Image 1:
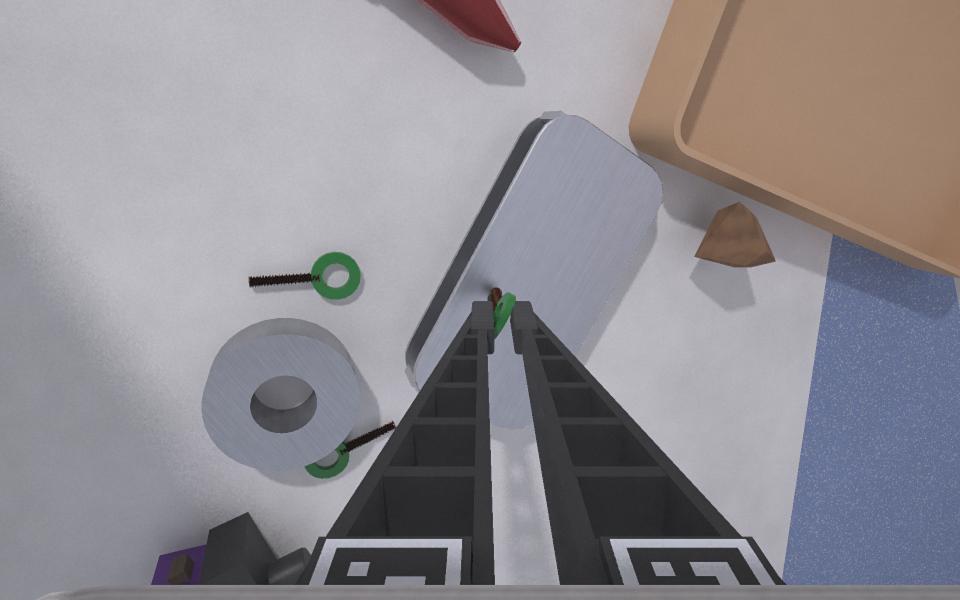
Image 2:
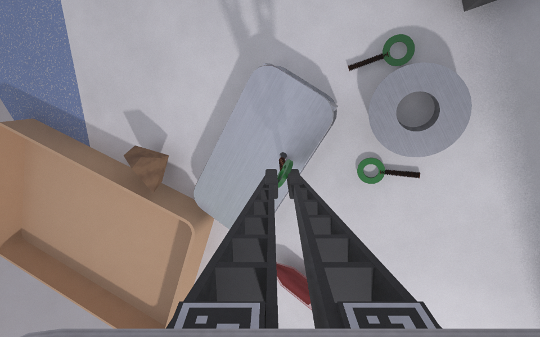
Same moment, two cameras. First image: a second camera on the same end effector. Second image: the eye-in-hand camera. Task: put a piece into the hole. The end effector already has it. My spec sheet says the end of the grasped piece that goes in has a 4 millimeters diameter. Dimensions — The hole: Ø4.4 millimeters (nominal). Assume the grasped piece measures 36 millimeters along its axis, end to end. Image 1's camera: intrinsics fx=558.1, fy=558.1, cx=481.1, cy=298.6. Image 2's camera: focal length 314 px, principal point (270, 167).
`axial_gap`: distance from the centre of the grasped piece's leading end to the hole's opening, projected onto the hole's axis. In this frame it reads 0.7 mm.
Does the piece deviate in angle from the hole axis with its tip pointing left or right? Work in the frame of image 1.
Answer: right

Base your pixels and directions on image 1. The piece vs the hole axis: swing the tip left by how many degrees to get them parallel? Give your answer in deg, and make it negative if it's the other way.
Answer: 19

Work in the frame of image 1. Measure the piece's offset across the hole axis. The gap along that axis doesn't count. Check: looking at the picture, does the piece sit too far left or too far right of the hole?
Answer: Too far right

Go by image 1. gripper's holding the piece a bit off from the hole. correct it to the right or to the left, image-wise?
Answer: to the left

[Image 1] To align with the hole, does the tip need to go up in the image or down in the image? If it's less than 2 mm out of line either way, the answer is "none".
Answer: down

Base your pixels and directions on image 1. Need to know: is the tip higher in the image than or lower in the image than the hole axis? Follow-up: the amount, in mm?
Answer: higher, 2.5 mm

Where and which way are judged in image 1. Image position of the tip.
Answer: (496, 292)

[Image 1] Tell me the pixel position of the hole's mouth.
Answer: (493, 298)

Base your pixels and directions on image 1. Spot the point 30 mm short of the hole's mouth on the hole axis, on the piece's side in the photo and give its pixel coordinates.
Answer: (527, 326)

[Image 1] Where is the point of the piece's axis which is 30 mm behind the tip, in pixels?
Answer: (498, 319)

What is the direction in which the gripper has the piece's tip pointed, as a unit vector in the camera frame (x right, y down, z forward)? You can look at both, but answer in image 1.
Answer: [0.00, -0.28, 0.96]

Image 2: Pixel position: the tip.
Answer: (281, 160)

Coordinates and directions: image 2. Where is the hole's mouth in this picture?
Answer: (283, 156)

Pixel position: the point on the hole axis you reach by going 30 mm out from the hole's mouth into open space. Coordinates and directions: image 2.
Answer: (267, 168)

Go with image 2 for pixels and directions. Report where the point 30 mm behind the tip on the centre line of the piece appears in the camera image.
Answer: (283, 174)

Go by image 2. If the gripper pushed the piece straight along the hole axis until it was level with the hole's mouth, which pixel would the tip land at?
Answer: (282, 159)

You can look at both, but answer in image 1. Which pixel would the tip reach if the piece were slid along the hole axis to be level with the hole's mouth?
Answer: (495, 291)
